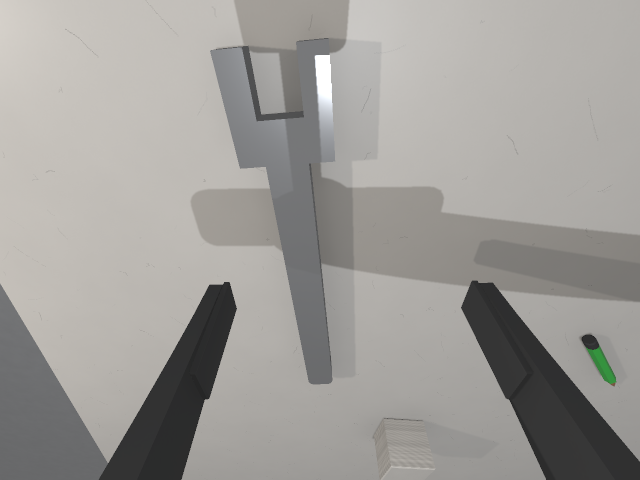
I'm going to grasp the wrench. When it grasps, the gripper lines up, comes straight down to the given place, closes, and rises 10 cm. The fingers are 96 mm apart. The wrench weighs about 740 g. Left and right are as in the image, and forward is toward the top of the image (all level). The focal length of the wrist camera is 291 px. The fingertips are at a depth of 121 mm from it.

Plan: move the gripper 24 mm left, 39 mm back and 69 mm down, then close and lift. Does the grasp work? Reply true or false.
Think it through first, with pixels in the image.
Open fingertips: (234, 260) and (373, 259)
Their height above the table: 5 mm
Way in: clear.
The fingers overlap it by 8 mm from their tips.
Width at the pads: 23 mm
Once gripped, the pads press on it head-on.
Weight: about 740 g
Center of mass: (303, 261), 1 mm horizontally from the middle of where it's gripped
The pads can hold that.
Answer: true
